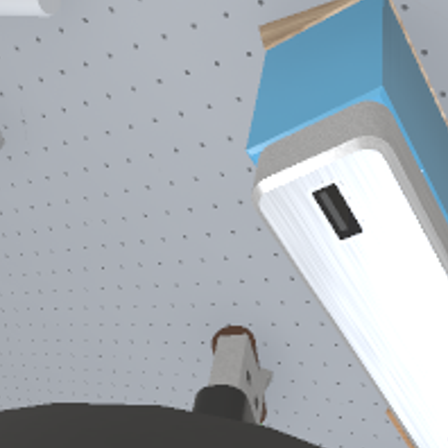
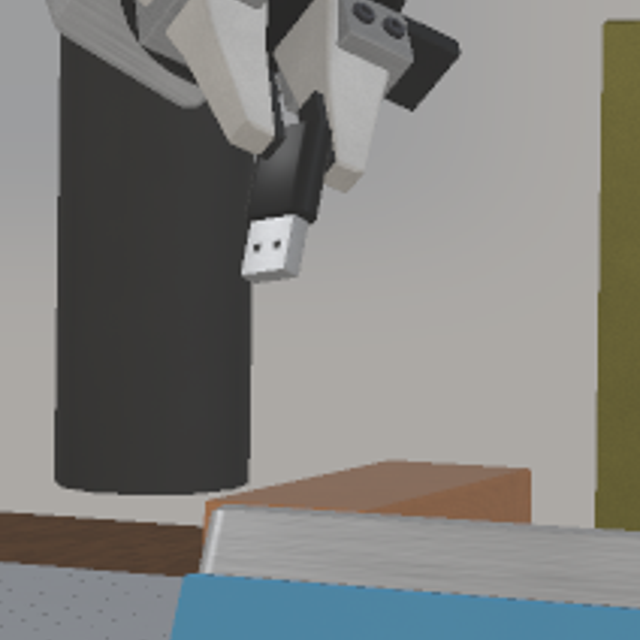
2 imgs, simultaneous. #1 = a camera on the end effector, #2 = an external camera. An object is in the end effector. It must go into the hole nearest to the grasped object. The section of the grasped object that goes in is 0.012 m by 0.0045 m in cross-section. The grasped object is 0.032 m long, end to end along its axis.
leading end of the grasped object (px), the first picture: [242, 363]
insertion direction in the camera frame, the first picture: [0.13, -0.73, 0.68]
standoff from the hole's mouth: 48 mm
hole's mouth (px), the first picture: [337, 212]
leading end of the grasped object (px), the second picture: [269, 276]
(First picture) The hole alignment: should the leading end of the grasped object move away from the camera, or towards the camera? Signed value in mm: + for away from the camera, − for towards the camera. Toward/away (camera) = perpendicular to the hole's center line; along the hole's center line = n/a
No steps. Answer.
+6
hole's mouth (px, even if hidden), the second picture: [291, 526]
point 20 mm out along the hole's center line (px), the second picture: [311, 428]
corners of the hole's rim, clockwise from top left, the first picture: [310, 192], [334, 182], [363, 231], [340, 240]
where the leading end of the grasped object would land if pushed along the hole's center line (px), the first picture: [271, 180]
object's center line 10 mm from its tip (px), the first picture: [233, 413]
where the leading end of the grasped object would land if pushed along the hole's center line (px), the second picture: [219, 510]
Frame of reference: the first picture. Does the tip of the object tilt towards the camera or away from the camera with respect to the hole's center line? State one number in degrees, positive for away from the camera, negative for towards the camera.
+1.0
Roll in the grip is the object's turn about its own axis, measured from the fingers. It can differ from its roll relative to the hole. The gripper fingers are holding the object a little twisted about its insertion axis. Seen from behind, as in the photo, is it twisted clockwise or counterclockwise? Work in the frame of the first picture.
Counterclockwise
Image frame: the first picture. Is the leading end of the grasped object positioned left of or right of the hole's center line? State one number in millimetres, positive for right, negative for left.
-13
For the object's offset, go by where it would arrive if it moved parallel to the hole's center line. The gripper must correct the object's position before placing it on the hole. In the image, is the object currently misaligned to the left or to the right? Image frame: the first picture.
To the left
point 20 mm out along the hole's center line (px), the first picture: [333, 279]
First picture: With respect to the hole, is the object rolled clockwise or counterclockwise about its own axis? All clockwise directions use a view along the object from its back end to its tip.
clockwise
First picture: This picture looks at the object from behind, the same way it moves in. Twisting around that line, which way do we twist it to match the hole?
Counterclockwise.
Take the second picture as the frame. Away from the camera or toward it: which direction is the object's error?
Toward the camera.
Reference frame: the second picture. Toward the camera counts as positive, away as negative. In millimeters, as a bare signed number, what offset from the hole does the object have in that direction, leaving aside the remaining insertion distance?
1
